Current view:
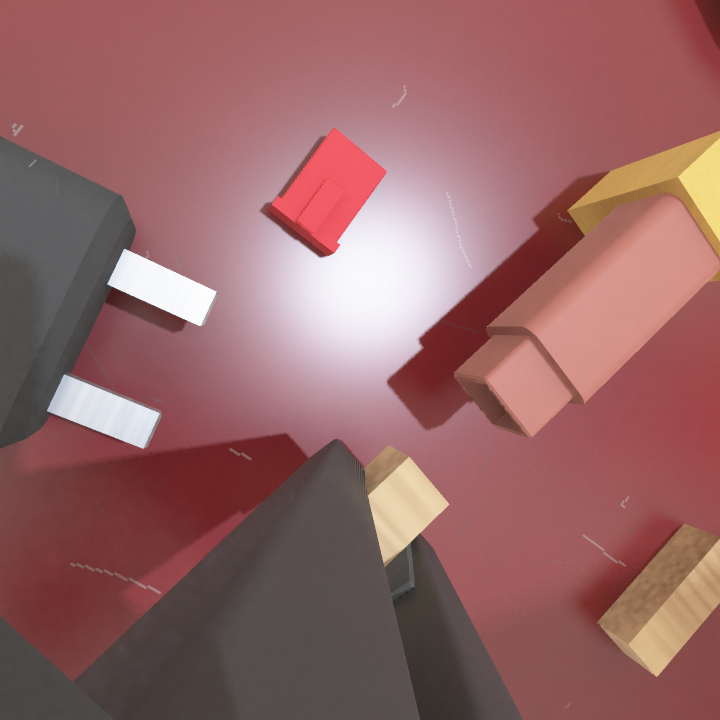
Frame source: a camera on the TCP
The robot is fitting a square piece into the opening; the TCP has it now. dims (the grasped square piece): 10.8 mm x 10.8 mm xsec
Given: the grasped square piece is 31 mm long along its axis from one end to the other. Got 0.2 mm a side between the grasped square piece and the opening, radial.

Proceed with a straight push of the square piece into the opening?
Yes. It's lined up and straight, so slide it straight in.

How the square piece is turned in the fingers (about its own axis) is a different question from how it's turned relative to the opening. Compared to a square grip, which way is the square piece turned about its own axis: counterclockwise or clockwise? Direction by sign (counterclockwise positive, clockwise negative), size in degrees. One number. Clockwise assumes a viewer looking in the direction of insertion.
0.0

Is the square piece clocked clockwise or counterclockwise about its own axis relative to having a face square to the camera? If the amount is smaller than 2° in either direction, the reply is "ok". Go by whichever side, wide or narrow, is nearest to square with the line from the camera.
clockwise
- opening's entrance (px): (489, 405)
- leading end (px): (418, 473)
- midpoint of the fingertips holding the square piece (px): (372, 502)
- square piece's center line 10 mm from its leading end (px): (375, 514)
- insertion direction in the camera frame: [0.73, -0.66, 0.17]
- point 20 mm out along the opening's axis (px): (407, 484)
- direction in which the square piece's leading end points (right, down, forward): [0.73, -0.66, 0.17]
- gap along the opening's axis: 17.4 mm
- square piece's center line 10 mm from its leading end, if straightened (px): (375, 514)
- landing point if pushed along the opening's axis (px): (489, 405)
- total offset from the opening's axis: 0.0 mm
